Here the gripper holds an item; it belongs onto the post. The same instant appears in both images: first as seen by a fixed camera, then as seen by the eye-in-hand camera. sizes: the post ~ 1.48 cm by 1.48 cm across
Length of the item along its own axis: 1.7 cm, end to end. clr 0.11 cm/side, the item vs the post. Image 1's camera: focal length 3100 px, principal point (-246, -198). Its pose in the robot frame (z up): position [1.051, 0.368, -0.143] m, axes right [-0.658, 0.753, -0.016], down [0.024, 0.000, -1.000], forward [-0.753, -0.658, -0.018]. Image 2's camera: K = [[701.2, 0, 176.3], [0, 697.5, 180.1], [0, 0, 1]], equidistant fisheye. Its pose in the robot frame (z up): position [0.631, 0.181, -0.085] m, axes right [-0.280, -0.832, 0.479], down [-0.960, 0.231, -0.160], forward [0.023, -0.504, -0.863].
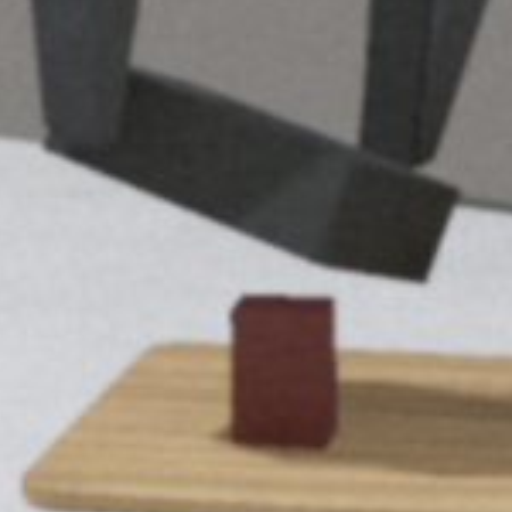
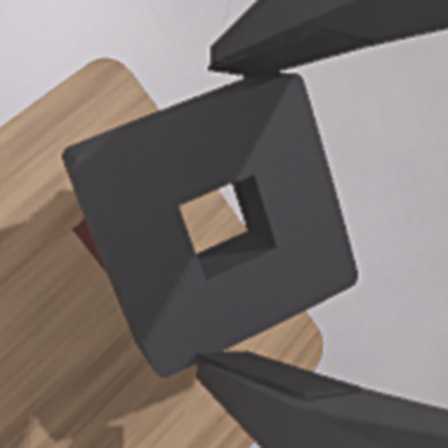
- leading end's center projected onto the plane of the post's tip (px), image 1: (237, 296)
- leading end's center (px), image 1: (236, 218)
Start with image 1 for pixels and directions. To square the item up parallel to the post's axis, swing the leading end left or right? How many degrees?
20.9° right
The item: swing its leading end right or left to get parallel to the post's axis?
right
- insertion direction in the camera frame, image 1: [0.02, 1.00, 0.02]
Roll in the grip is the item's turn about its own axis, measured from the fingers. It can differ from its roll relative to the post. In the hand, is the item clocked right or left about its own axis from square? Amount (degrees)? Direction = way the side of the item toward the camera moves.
25.8° right
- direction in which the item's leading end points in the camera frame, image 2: [-0.30, -0.15, 0.94]
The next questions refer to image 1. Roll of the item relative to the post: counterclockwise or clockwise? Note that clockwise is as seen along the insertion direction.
clockwise
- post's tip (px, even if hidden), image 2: (144, 225)
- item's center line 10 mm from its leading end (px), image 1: (257, 160)
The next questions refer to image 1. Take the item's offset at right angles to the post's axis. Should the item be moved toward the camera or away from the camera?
toward the camera
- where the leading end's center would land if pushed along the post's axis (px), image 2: (176, 218)
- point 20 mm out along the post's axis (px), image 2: (186, 215)
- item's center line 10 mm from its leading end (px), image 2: (218, 220)
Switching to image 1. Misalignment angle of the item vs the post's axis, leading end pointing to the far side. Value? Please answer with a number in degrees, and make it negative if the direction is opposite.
-4.5
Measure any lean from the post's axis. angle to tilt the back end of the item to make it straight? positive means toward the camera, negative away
+4.5°
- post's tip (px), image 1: (283, 302)
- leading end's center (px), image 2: (202, 211)
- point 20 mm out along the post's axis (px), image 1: (281, 177)
